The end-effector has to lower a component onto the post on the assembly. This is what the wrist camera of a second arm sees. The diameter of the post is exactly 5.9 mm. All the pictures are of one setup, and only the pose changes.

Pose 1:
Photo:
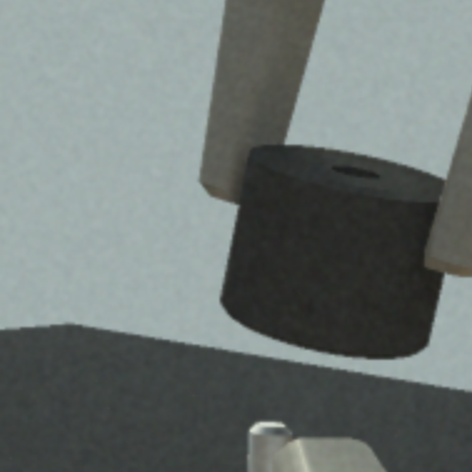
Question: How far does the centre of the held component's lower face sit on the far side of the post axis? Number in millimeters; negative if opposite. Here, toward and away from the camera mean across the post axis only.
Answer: 4.6

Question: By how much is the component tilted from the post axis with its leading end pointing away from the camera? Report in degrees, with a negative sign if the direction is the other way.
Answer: 8

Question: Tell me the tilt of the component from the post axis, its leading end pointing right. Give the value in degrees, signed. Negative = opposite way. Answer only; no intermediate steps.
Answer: -8

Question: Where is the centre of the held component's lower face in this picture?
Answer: (322, 324)

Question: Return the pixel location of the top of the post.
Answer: (271, 424)

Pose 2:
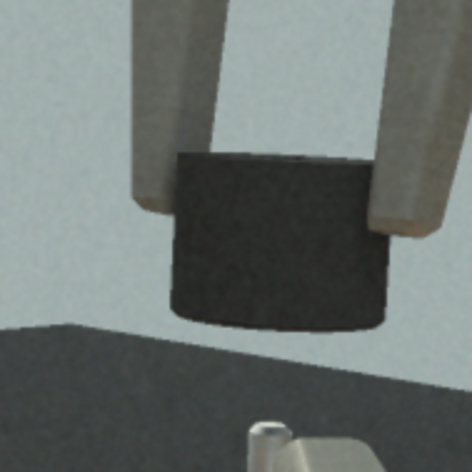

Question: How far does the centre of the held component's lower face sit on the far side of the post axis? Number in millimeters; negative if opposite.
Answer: 0.0

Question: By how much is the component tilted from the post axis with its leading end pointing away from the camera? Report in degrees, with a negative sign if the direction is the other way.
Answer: 0

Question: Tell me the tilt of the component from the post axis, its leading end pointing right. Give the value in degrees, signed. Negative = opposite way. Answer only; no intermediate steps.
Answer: 0

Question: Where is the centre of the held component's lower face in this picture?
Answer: (276, 318)

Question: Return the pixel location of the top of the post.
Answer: (271, 424)
